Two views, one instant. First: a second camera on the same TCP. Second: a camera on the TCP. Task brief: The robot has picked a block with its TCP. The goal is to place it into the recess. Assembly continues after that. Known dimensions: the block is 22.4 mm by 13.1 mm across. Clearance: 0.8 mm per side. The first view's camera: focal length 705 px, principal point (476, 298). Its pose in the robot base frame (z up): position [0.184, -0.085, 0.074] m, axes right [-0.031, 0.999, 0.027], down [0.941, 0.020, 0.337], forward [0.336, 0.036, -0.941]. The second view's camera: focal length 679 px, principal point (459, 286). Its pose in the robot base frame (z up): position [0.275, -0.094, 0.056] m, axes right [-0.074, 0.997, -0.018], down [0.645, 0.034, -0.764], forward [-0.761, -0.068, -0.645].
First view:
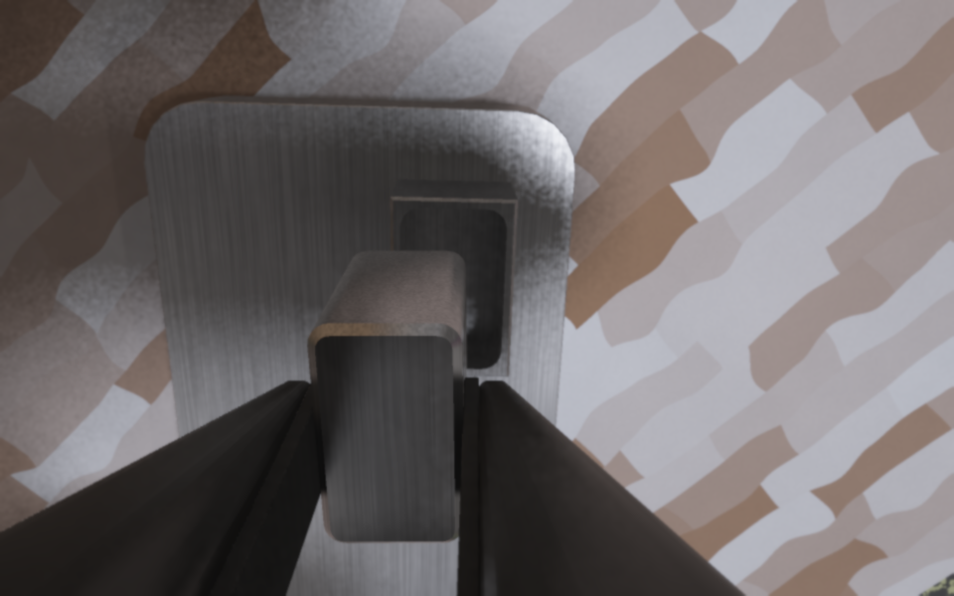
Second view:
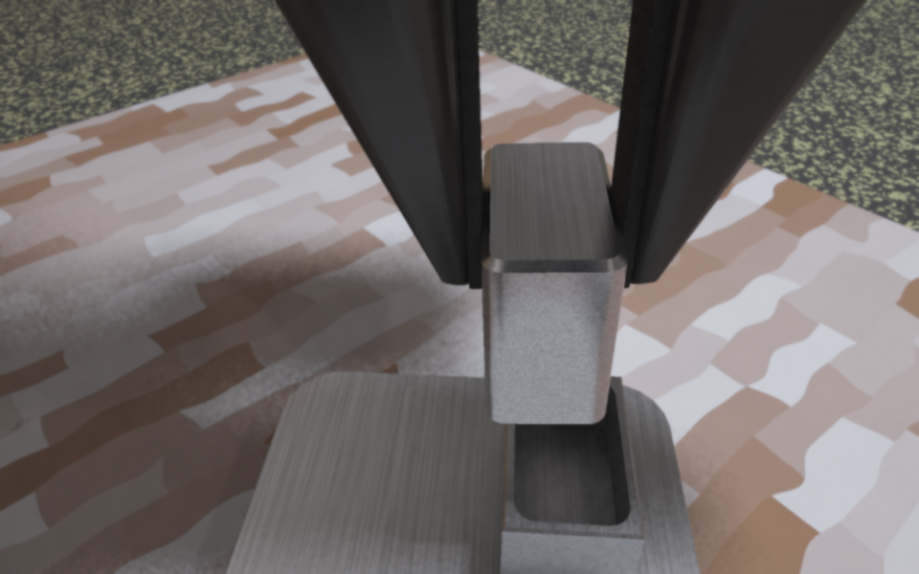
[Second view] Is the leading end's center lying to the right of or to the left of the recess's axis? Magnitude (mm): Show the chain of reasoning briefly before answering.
Leading end at (541, 353), recess at (568, 444)
Gap along the axis ≈ 17.6 mm
Pushed straight in, it lands at (533, 442)
Its miss has a component of 34.8 px to the left
Scale that way ≈ 7.37 px/mm
Offset = 34.8 / 7.37 = 4.7 mm
So: left, 4.7 mm

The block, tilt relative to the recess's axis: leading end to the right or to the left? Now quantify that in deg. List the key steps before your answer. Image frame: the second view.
Leading end at (541, 353)
20 mm back along its center line: (547, 216)
If it were straight, that would be at (552, 215)
The difference has a component of 5.0 px to the left
At about 9.89 px/mm, that's 5.0 / 9.89 = 0.5 mm
Its back end leans asin(0.5 / 20) = 1° that way, so its leading end points to the right
So: right, 1°

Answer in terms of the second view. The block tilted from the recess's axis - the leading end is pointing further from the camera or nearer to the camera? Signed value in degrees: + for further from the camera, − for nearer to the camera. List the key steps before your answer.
Leading end at (541, 353)
20 mm back along its center line: (547, 216)
If it were straight, that would be at (552, 215)
The difference has a component of 1.6 px nearer to the camera
At about 5.55 px/mm, that's 1.6 / 5.55 = 0.3 mm
Its back end leans asin(0.3 / 20) = 1° that way, so its leading end points further from the camera
So: 1

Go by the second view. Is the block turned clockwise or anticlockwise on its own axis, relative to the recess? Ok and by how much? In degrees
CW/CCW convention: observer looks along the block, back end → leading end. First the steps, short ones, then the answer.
Across its leading end, its midline runs from (493, 353) to (588, 353)
Matched to the recess, that would run from (493, 352) to (589, 354)
So it's rolled about 2° anticlockwise
So: anticlockwise, 2°
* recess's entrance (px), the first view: (452, 291)
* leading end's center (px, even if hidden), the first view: (411, 340)
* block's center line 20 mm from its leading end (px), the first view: (391, 428)
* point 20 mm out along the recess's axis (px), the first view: (451, 349)
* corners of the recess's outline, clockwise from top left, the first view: (399, 207), (507, 209), (500, 369), (400, 368)
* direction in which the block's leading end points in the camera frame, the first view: [0.00, -0.35, 0.94]
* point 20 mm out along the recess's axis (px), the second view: (582, 340)
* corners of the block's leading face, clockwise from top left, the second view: (493, 296), (580, 295), (598, 422), (493, 422)
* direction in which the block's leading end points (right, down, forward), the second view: [0.05, 0.76, 0.65]
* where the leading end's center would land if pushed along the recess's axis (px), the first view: (418, 291)
